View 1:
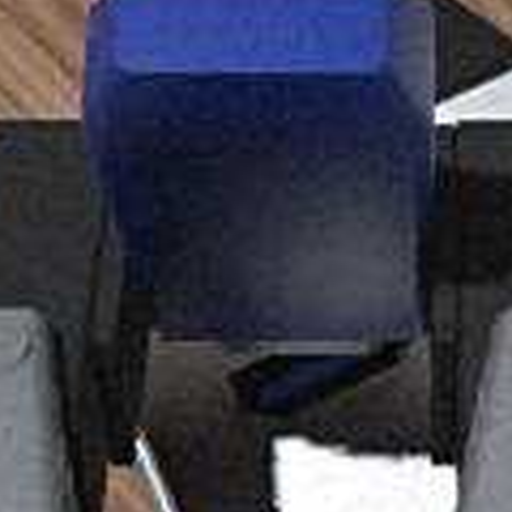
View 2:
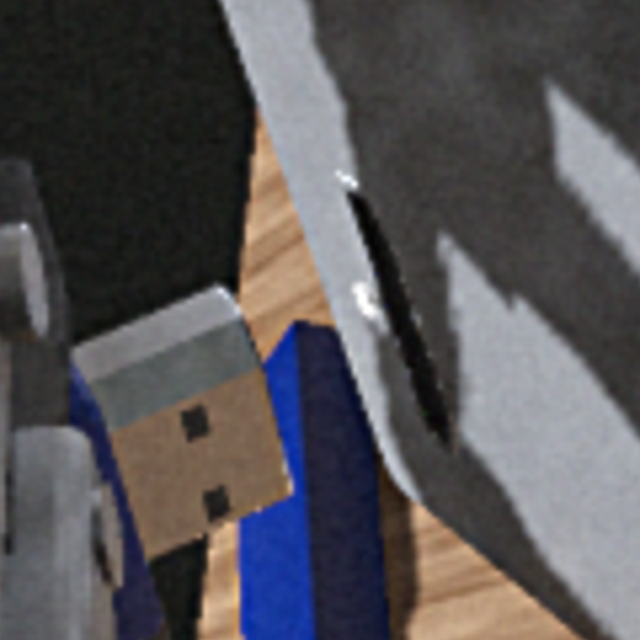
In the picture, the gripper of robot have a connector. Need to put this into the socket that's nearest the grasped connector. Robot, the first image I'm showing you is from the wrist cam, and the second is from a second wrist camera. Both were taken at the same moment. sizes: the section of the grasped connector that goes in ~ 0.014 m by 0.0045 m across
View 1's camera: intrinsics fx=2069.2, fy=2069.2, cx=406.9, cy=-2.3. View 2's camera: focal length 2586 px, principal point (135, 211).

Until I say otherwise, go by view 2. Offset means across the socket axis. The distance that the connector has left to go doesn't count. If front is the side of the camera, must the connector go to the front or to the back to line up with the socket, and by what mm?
To the front, 1.4 mm.
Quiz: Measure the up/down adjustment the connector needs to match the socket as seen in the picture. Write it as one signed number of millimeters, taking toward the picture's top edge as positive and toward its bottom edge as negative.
+1.1 mm
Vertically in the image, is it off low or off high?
Low
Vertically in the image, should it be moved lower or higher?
Higher
